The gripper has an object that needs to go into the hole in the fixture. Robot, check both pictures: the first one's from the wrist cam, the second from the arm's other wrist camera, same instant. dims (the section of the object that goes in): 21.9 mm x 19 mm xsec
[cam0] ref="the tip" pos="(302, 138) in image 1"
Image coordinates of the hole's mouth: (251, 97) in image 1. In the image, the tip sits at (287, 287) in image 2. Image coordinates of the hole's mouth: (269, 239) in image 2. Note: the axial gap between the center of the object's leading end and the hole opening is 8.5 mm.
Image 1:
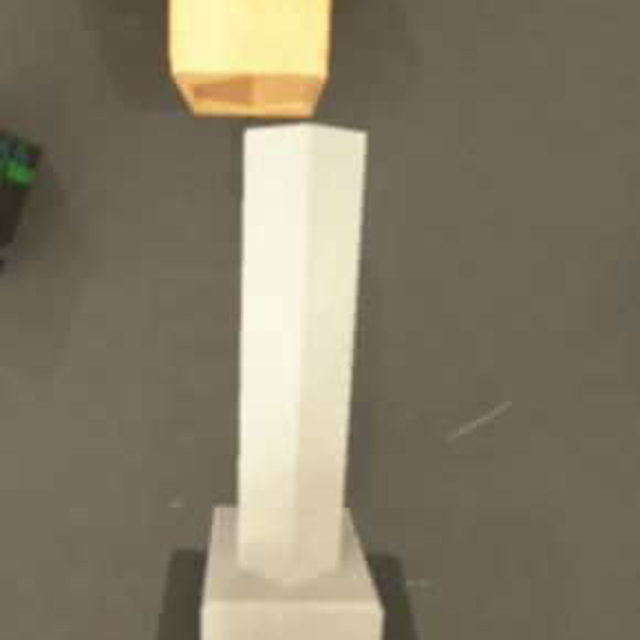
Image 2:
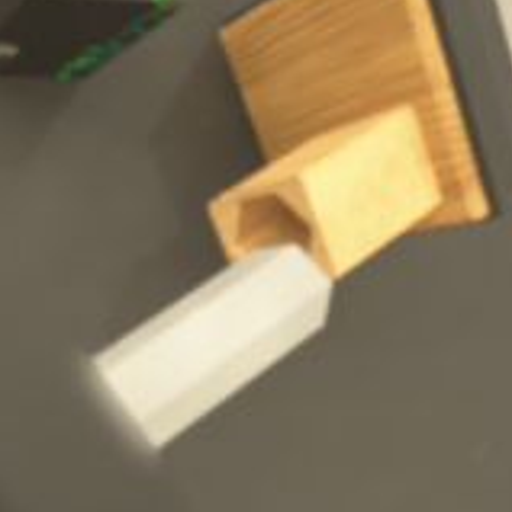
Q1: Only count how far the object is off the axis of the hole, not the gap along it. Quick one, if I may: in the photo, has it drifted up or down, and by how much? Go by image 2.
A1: Down, 11.3 mm
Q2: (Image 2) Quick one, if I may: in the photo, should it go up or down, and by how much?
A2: Up, 11.3 mm
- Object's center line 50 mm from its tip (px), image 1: (291, 418)
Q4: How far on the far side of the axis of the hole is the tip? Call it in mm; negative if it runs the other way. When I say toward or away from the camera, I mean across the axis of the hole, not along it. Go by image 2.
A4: -5.0
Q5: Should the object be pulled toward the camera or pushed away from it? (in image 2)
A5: pushed
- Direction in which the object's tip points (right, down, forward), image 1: [0.02, -0.98, -0.19]
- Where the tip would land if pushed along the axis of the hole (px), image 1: (304, 84)
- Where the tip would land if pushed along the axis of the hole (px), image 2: (313, 269)
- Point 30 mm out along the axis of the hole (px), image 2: (176, 301)
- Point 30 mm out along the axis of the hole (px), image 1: (247, 262)
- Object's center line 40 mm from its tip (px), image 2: (156, 380)
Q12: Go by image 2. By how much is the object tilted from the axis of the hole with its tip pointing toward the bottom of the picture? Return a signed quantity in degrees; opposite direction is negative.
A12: 0
